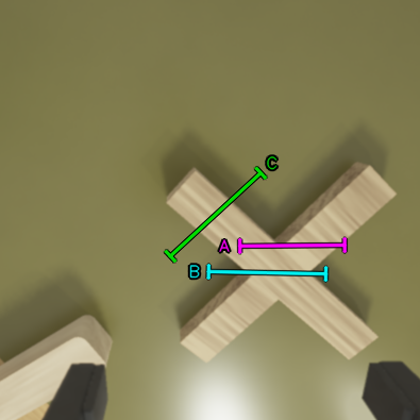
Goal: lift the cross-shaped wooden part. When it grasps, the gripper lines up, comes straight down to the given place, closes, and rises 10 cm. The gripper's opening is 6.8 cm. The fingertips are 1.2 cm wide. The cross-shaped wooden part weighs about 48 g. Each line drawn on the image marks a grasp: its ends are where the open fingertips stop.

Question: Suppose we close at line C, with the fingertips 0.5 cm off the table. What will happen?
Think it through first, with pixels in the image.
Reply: Open fingertips: (170, 256) and (260, 172)
Way in: clear.
The fingers overlap it by 0.9 cm from their tips.
Width at the pads: 2.2 cm
Once gripped, the pads press on it head-on.
Weight: about 48 g
Center of mass: (276, 269), 4.9 cm horizontally from the middle of where it's gripped
The pads can hold that.
Answer: It's held firmly, and lifts cleanly.
